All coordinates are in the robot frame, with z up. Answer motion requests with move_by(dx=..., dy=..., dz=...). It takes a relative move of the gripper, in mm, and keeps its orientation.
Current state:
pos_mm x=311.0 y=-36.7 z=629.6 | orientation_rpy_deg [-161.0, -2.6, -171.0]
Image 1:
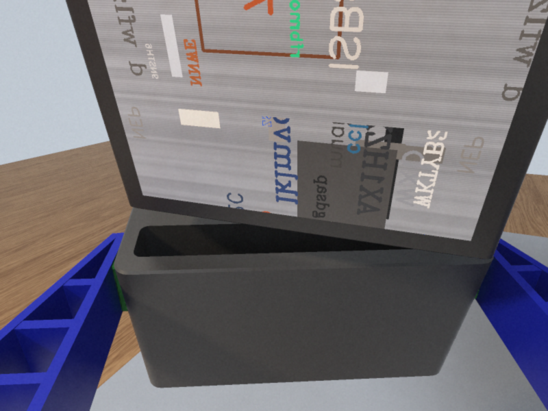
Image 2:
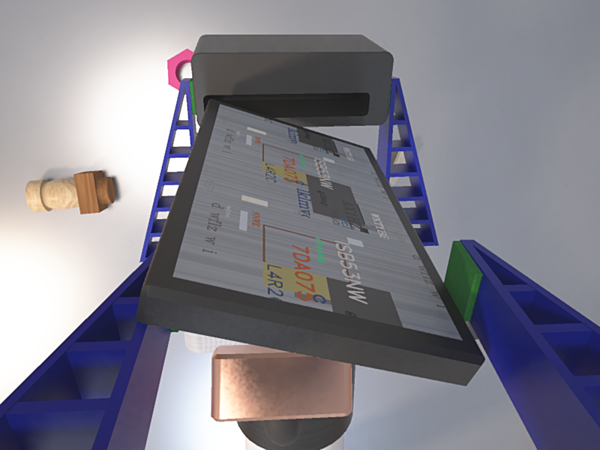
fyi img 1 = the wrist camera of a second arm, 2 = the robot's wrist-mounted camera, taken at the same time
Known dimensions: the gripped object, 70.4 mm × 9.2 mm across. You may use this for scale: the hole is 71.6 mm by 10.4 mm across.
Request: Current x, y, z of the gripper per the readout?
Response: x=311.0 y=-36.7 z=629.6
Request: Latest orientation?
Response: [-161.0, -2.6, -171.0]
